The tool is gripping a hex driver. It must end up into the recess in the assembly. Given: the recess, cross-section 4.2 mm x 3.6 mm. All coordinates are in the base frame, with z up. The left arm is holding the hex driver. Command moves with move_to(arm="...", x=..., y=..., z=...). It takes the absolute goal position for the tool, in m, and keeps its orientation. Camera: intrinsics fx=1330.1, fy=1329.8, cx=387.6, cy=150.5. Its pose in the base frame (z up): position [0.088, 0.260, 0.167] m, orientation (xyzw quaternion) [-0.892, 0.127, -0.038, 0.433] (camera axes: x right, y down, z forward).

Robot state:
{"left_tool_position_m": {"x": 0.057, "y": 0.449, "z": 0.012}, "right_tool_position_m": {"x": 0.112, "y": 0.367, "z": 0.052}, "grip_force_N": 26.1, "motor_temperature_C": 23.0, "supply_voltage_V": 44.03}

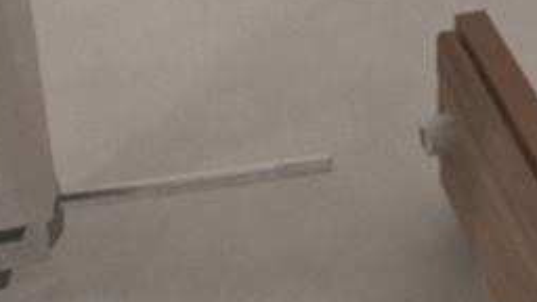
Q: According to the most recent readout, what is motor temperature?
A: 23.0 C
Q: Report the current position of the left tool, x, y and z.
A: {"x": 0.057, "y": 0.449, "z": 0.012}
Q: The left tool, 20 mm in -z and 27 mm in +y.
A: move_to(arm="left", x=0.057, y=0.476, z=-0.008)
